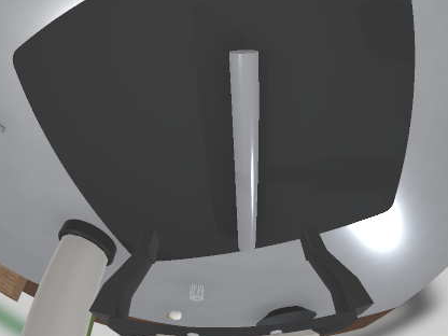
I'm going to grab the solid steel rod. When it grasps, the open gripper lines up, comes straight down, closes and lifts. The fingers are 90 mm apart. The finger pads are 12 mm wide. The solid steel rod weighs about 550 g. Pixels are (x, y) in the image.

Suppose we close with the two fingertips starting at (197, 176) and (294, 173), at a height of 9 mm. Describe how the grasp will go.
It's held firmly, and lifts cleanly.
